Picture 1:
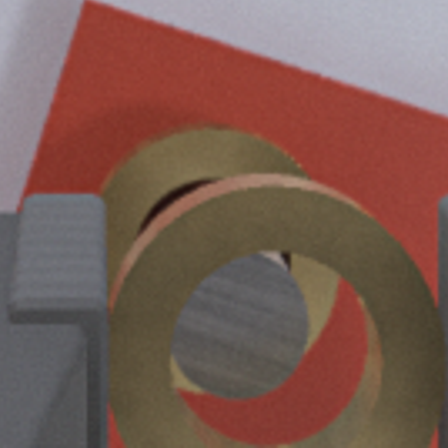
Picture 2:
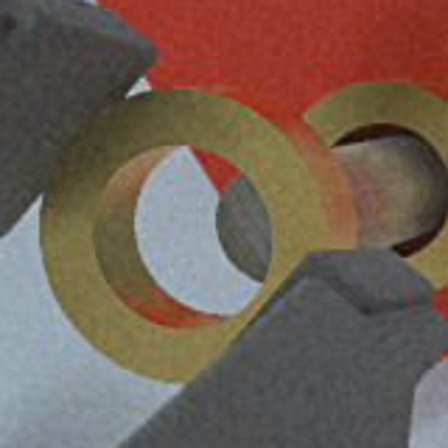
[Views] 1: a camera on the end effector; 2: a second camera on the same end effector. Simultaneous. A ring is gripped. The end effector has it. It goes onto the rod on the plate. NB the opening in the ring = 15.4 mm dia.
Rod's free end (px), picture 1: (237, 324)
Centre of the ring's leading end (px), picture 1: (266, 340)
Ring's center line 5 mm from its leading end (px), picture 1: (272, 354)
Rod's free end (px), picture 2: (276, 223)
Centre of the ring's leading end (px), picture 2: (219, 227)
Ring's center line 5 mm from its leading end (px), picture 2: (195, 234)
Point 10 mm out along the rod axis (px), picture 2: (233, 236)
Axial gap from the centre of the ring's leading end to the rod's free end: 9.1 mm
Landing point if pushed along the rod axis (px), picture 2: (260, 216)
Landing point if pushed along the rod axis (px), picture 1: (256, 317)

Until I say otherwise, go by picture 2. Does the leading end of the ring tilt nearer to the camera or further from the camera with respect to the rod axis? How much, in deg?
0°

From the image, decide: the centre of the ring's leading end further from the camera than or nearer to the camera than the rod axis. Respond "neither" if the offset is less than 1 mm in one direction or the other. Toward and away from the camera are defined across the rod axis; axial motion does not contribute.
Further

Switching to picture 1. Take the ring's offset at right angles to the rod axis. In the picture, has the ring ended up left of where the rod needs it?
No

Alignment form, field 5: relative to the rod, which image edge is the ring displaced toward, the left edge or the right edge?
Right edge
